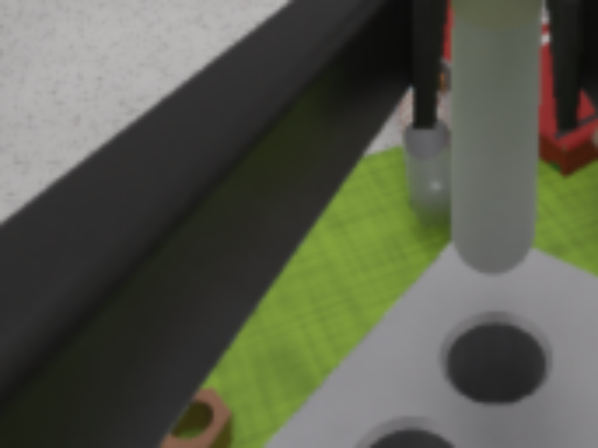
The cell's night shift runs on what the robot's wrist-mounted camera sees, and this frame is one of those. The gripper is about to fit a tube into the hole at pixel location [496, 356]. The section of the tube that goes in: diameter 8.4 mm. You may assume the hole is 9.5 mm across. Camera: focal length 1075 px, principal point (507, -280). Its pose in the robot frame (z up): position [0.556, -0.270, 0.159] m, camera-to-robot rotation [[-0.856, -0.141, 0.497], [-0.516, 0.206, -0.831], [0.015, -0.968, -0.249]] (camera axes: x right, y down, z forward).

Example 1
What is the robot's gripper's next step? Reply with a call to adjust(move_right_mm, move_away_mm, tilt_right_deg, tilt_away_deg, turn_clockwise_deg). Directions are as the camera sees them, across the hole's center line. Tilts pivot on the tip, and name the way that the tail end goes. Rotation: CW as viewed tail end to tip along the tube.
adjust(0.5, -5.1, 0, 0, 0)

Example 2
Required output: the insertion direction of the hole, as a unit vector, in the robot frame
[0.00, 0.00, -1.00]

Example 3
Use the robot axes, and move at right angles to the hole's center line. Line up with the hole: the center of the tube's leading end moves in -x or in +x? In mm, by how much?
-x, 3.0 mm

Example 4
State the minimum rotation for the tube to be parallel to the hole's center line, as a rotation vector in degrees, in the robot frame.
[0, 0, 0]

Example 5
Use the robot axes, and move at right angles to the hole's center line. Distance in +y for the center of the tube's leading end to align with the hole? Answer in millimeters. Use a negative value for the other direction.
4.1

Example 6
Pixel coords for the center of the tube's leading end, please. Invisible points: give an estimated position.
(492, 262)

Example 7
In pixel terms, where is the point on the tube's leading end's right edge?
(511, 262)

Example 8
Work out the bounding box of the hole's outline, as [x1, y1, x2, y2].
[446, 317, 545, 398]

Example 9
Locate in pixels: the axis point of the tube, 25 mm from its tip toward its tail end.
(496, 36)

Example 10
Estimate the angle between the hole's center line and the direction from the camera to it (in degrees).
45°

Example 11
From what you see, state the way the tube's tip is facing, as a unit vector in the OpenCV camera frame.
[-0.02, 0.97, 0.25]

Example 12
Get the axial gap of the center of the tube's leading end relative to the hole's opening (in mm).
6.2 mm

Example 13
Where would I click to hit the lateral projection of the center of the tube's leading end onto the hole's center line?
(496, 301)

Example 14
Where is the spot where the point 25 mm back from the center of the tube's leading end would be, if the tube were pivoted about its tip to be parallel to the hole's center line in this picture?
(495, 36)
